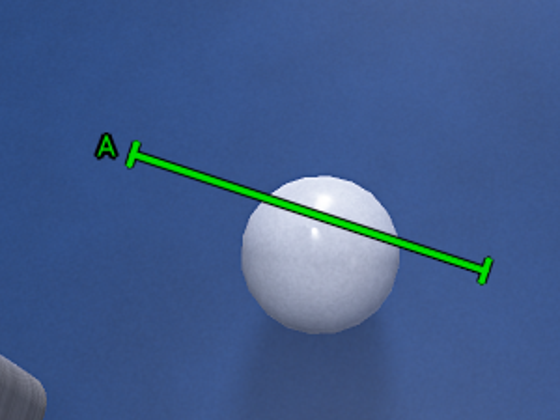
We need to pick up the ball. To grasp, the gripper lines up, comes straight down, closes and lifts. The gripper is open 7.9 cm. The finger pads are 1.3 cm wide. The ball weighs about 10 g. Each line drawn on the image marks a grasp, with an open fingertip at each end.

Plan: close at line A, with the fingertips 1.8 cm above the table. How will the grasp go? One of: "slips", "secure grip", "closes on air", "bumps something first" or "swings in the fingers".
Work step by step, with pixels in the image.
Open fingertips: (133, 154) and (485, 270)
Way in: clear.
The fingers overlap it by 1.4 cm from their tips.
Width at the pads: 3.1 cm
Once gripped, the pads press on it about 15° from head-on.
Weight: about 10 g
Center of mass: (320, 254), 0.7 cm horizontally from the middle of where it's gripped
The pads can hold that.
Answer: secure grip
